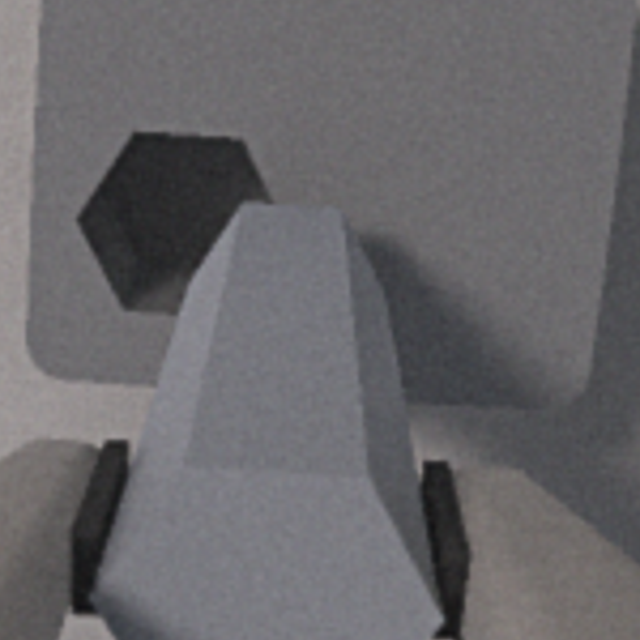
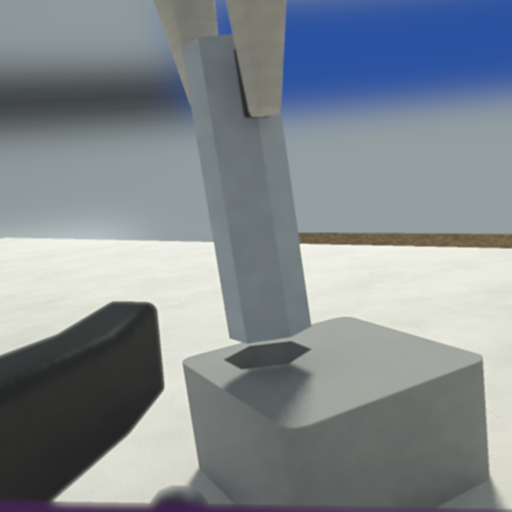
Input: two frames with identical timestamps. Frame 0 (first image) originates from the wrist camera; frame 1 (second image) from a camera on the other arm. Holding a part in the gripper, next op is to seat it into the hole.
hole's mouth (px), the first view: [182, 226]
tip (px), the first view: [287, 287]
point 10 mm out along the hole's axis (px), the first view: [179, 247]
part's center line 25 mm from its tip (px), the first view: [282, 360]
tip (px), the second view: [270, 332]
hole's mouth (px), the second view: [268, 354]
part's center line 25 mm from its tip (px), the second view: [256, 238]
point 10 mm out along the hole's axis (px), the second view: [263, 320]
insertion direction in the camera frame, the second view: [0.08, 0.98, 0.20]
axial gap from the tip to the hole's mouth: 9.8 mm
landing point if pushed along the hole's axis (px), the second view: [275, 367]
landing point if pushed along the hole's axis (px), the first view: [283, 264]
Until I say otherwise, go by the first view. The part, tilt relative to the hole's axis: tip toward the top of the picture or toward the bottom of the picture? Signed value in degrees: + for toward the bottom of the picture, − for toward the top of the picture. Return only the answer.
0.5
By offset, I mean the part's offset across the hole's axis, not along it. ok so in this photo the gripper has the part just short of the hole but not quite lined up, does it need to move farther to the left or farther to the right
farther to the left
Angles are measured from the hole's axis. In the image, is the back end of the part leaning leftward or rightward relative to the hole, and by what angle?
Leftward, 3.5°
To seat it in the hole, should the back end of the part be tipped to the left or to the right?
right
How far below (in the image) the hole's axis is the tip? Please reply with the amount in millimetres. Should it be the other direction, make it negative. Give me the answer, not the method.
4.7
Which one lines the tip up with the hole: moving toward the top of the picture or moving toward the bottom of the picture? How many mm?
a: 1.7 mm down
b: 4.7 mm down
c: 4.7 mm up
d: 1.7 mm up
c
